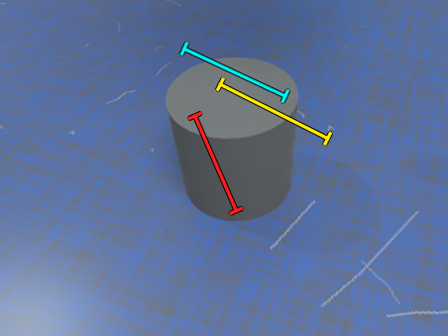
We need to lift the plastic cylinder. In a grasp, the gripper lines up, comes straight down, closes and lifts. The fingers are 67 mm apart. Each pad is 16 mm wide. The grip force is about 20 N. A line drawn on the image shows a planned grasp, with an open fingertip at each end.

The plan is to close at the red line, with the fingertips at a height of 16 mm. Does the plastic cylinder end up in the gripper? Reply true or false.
true
